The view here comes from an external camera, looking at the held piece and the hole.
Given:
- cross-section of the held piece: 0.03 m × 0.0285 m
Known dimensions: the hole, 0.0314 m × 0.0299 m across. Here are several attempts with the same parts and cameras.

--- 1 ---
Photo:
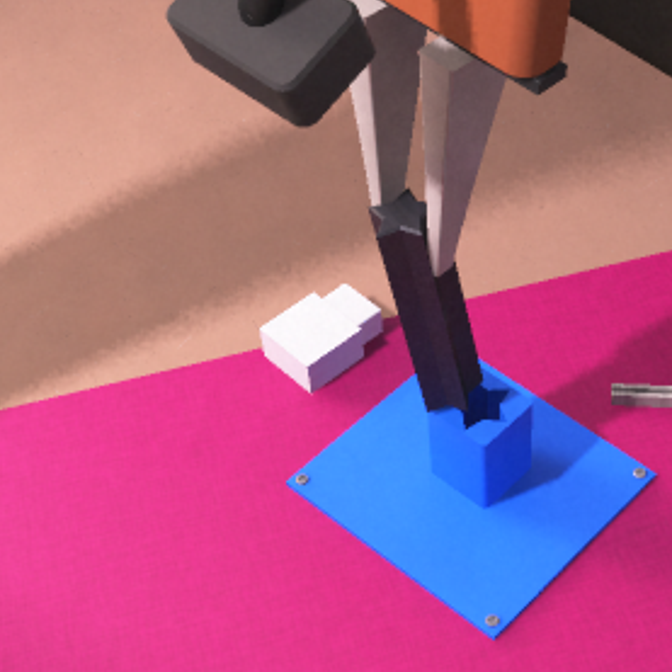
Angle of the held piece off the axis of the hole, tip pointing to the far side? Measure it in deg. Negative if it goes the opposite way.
0.9
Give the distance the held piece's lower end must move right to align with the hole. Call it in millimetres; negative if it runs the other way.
12.9
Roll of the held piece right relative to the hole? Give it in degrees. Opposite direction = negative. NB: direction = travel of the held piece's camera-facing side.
-17.3
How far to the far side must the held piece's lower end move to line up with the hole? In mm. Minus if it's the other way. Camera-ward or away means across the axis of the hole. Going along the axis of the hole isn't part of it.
-4.9
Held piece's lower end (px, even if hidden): (450, 391)
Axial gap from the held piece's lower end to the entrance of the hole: 3.5 mm

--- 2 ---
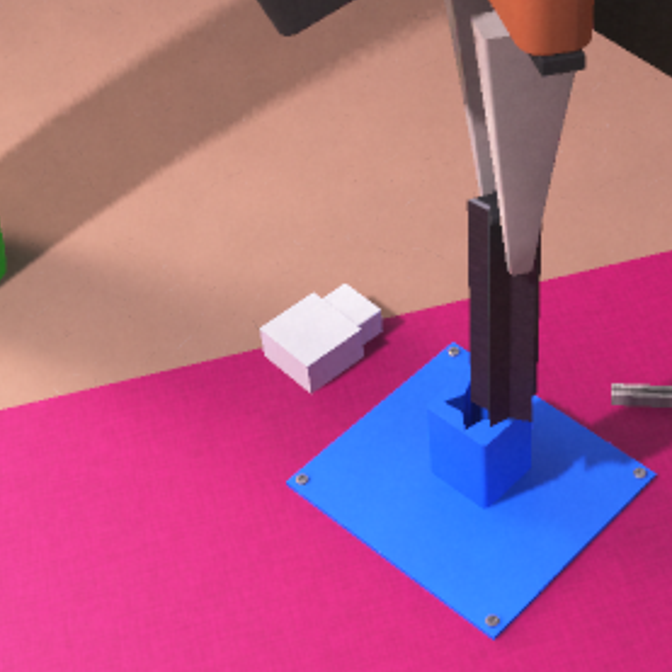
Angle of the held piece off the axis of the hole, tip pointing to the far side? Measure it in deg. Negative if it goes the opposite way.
-4.9
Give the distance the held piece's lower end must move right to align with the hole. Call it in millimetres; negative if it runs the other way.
-11.8
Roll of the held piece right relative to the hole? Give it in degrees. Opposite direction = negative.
-2.8
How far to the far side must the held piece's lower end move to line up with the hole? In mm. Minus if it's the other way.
11.0
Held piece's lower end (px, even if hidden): (505, 406)
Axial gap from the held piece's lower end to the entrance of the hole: 11.5 mm

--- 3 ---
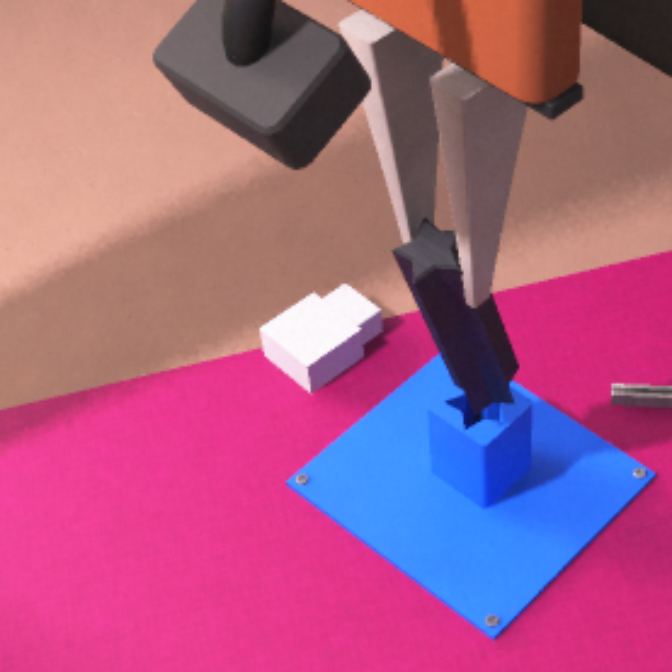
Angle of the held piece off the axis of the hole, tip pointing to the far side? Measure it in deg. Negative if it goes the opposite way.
12.4
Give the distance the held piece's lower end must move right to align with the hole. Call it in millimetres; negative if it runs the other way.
-4.8
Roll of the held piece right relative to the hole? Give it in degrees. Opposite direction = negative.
-2.1
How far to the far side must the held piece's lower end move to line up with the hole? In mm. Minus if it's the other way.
4.2
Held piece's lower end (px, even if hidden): (489, 386)
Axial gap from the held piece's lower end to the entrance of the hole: 16.8 mm

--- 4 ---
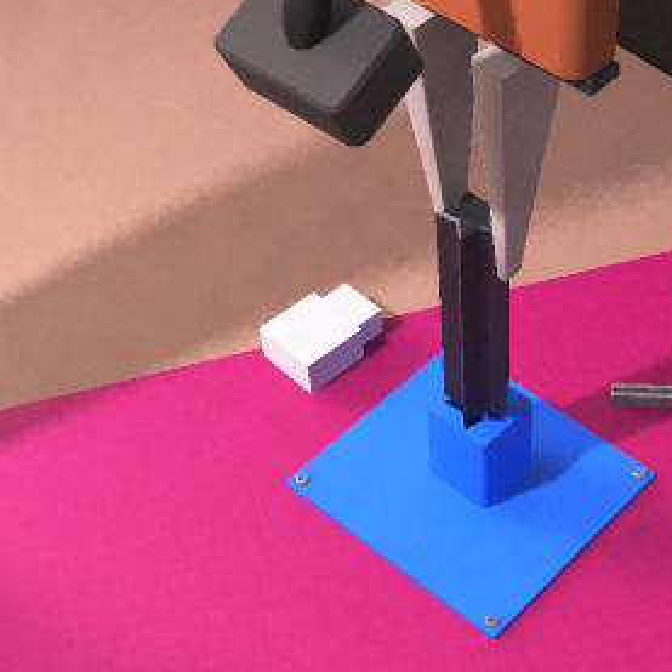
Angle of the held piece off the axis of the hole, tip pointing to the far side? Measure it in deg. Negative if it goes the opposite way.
0.0
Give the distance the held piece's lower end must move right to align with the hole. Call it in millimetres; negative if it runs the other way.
0.0
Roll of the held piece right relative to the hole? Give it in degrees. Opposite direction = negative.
0.0
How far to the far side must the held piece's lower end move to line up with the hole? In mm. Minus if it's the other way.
0.0
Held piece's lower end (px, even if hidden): (479, 398)
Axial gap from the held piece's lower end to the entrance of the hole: 3.9 mm

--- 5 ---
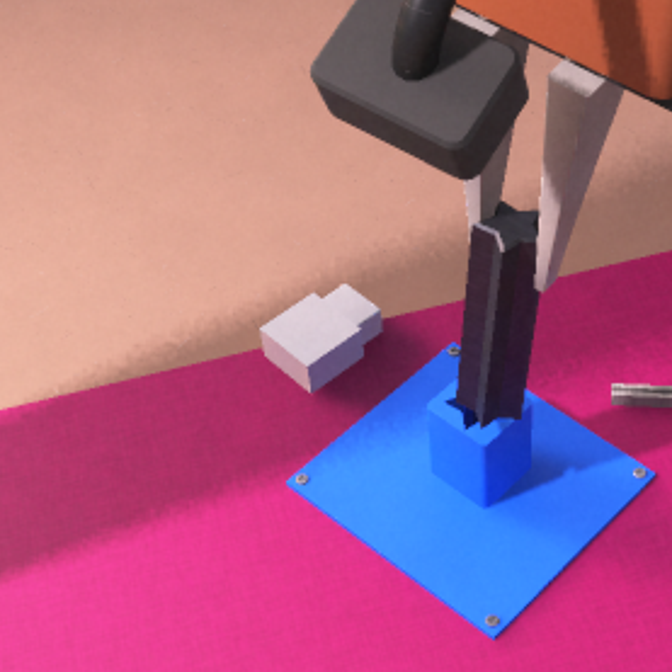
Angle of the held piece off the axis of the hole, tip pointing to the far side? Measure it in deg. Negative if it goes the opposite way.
2.2
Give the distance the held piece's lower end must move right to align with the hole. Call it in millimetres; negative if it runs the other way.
-5.1
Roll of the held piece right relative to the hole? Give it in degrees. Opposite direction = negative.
7.6
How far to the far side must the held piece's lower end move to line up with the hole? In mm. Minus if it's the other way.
10.0
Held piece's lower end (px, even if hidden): (490, 404)
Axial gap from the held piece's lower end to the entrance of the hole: 11.6 mm
